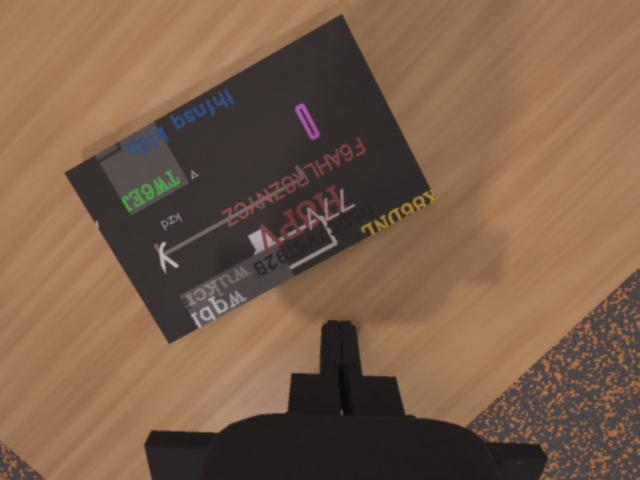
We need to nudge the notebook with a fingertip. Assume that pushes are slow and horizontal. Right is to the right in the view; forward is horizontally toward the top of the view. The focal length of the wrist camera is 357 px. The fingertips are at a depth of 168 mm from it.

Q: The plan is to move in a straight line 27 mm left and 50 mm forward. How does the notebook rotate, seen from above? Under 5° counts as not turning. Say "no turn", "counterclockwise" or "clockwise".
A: no turn
